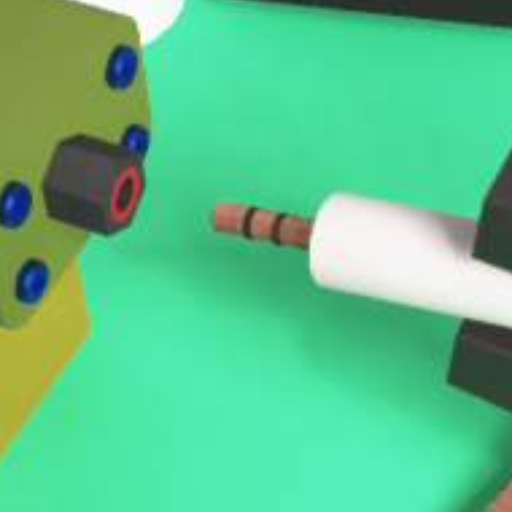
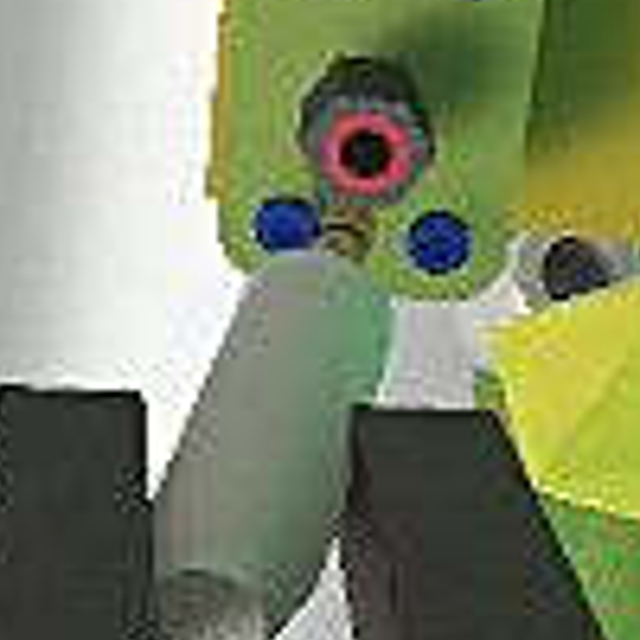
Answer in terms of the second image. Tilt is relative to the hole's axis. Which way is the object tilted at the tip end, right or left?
Right
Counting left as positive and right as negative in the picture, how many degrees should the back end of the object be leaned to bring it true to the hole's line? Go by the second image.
-9.6°
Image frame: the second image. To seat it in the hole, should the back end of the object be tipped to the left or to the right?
right
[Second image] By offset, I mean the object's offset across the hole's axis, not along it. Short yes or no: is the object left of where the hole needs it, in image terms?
Yes
